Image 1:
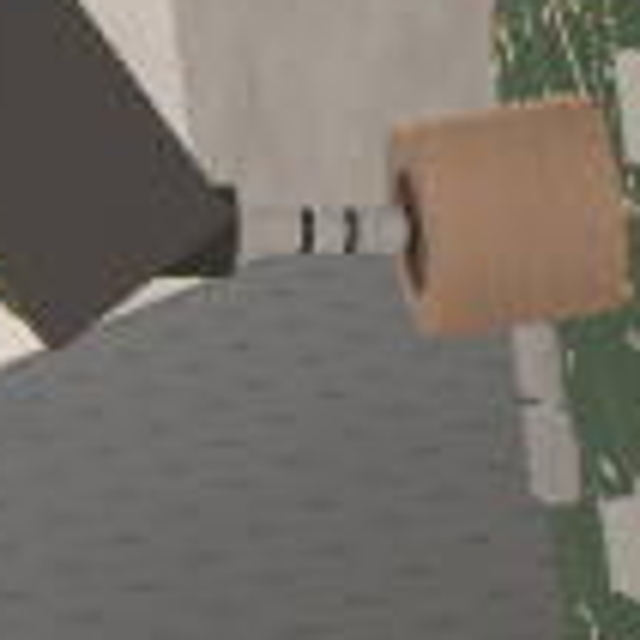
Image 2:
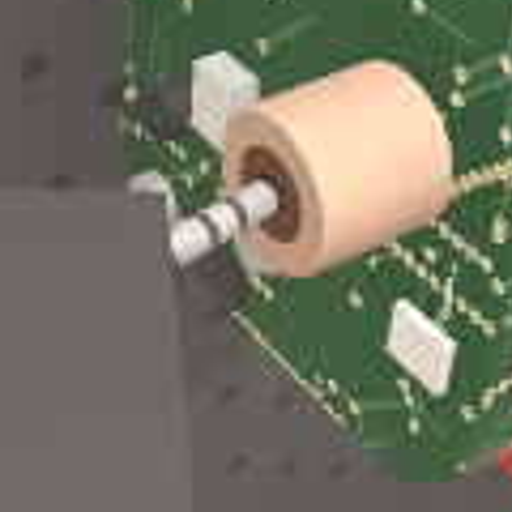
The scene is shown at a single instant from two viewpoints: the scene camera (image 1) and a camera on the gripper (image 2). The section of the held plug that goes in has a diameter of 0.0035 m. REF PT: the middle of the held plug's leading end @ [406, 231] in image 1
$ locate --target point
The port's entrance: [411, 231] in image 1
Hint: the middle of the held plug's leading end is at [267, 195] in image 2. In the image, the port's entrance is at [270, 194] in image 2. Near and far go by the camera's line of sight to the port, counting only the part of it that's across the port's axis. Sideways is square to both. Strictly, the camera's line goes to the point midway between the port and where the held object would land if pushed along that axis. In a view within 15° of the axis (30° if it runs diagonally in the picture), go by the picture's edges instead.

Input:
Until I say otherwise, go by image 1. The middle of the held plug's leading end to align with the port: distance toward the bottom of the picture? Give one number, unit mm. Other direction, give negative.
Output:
0.1
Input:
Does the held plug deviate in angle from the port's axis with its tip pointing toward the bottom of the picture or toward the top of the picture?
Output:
Down
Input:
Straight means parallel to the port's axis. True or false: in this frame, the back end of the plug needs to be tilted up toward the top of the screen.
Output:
False
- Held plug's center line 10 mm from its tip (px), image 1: [280, 230]
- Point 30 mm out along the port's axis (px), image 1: [34, 291]
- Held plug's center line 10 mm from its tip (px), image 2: [187, 240]
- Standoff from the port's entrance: 0.3 mm
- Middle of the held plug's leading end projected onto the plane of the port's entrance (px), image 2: [270, 194]
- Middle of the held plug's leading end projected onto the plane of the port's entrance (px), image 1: [411, 230]
